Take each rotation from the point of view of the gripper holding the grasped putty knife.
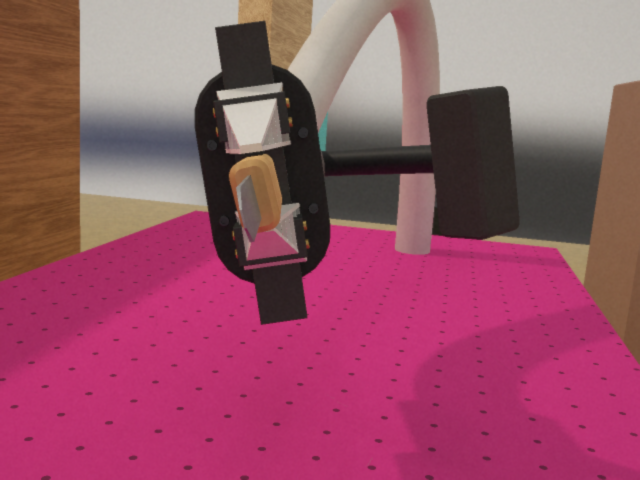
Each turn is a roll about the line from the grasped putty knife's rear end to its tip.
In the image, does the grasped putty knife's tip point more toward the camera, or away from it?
toward
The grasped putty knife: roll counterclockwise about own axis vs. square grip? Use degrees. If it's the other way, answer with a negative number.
-5.4
